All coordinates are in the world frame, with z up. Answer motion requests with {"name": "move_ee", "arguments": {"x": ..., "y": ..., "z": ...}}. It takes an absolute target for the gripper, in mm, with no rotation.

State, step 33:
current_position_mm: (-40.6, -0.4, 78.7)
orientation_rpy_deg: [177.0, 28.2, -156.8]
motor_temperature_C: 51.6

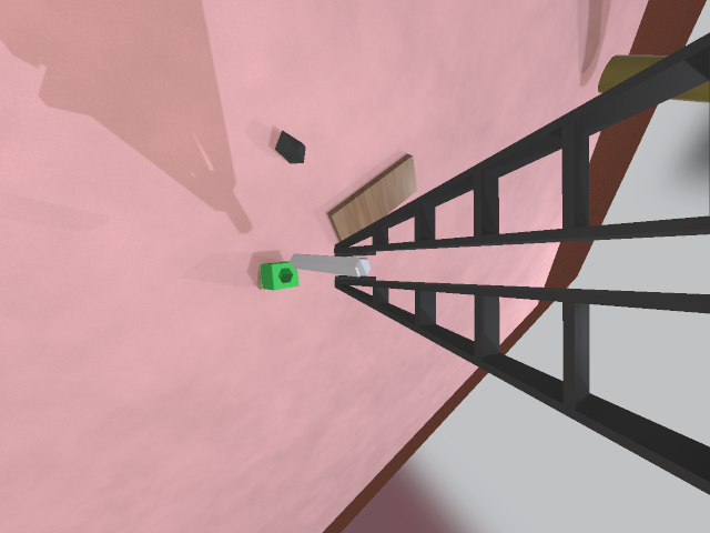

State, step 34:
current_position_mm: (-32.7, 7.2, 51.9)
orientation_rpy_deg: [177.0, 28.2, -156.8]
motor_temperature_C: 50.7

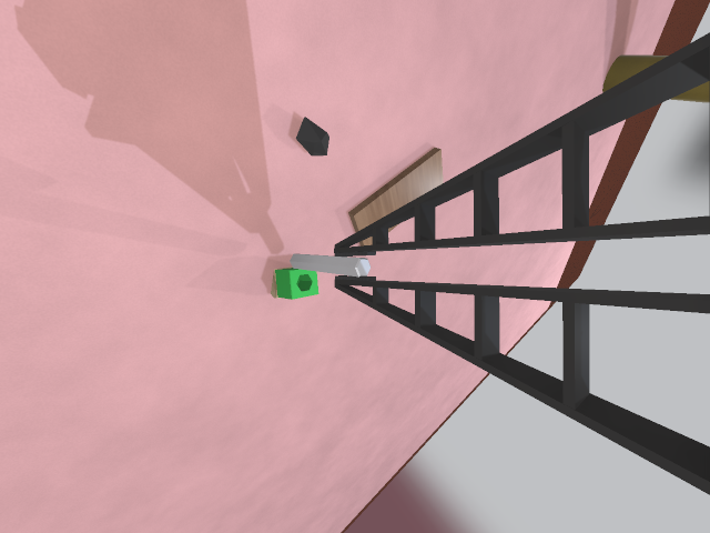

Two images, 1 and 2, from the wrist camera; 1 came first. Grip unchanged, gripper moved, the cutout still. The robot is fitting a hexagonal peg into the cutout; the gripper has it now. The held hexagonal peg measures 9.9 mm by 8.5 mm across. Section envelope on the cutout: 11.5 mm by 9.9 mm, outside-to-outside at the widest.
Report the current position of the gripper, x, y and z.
(-32.7, 7.2, 51.9)
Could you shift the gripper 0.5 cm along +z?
{"name": "move_ee", "arguments": {"x": -32.7, "y": 7.2, "z": 56.9}}
